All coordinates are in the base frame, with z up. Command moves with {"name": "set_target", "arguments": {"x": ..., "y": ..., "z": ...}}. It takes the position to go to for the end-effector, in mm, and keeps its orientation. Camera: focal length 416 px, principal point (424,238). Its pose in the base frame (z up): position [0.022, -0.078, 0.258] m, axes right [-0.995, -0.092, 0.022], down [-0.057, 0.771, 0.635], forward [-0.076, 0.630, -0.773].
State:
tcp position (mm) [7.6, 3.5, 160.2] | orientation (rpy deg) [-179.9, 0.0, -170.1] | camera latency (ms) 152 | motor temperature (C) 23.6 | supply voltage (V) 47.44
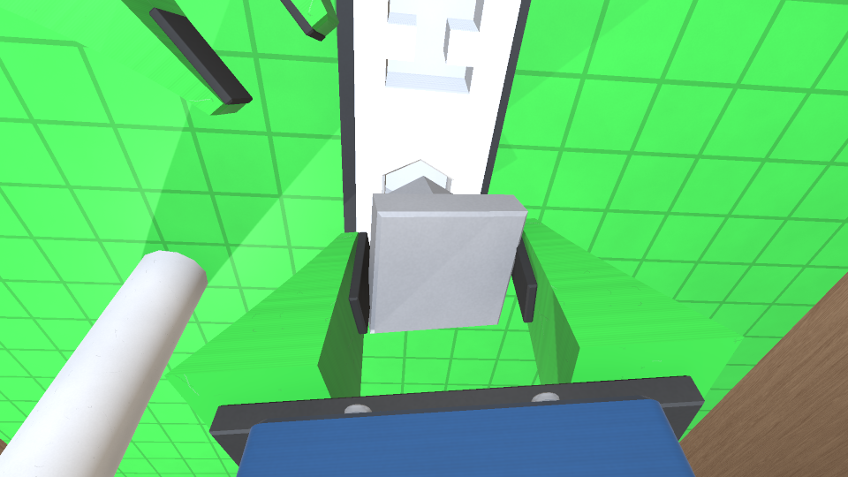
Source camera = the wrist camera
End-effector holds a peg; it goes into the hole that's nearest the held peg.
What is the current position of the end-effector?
[7.6, 3.5, 160.2]

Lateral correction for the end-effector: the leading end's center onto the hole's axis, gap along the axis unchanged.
{"name": "set_target", "arguments": {"x": 7.6, "y": 6.7, "z": 160.2}}
